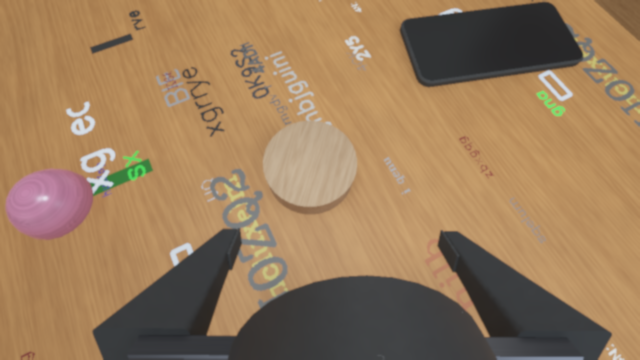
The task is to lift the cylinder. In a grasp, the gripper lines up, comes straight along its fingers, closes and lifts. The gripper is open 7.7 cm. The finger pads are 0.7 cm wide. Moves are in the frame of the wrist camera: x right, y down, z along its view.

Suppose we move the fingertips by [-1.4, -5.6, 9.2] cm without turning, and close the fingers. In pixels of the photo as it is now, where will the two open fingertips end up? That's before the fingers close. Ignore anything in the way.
[254, 129] and [367, 131]

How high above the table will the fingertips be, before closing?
3.2 cm

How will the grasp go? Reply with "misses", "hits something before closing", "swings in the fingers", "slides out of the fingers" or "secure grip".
misses

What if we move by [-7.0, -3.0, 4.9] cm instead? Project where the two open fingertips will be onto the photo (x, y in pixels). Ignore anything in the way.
[135, 164] and [276, 166]

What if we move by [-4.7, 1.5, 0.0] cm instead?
[120, 274] and [318, 276]
